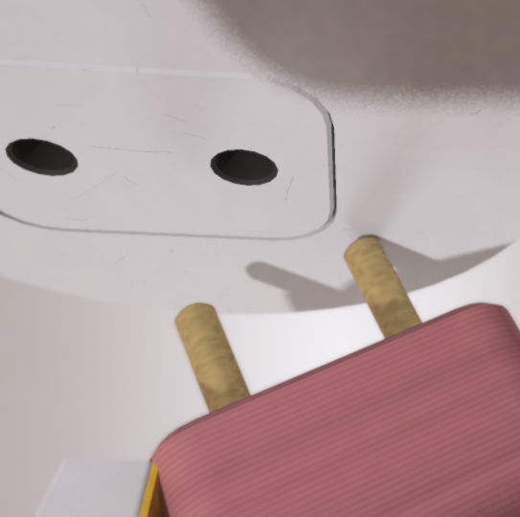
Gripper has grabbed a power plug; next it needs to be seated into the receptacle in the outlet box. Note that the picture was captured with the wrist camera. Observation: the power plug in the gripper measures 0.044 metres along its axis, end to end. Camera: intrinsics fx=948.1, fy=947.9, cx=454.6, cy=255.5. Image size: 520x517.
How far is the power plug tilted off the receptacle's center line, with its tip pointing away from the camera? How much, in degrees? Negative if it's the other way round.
10
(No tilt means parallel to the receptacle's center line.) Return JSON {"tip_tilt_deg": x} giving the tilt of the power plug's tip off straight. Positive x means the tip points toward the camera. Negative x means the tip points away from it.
{"tip_tilt_deg": -10}
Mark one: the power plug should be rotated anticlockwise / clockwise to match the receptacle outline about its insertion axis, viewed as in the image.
clockwise
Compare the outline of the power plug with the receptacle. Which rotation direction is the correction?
Clockwise
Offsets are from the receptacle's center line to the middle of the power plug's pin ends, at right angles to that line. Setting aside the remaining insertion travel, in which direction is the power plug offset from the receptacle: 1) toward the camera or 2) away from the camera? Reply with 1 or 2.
2
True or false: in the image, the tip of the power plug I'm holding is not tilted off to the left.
False
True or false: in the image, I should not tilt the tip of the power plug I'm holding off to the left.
True
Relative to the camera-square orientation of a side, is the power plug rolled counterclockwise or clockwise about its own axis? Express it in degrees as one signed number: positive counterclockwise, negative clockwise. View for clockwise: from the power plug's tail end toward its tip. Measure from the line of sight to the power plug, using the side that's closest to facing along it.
-6
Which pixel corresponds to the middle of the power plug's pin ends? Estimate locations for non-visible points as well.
(278, 278)
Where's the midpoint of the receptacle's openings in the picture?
(144, 162)
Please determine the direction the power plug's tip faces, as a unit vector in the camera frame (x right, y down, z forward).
[-0.45, -0.78, 0.45]
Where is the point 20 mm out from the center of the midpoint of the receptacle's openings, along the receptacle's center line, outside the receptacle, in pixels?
(109, 357)
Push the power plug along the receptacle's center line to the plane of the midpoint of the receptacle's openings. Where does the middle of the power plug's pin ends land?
(282, 236)
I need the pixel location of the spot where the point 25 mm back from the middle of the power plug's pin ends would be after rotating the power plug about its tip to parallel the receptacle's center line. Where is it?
(256, 513)
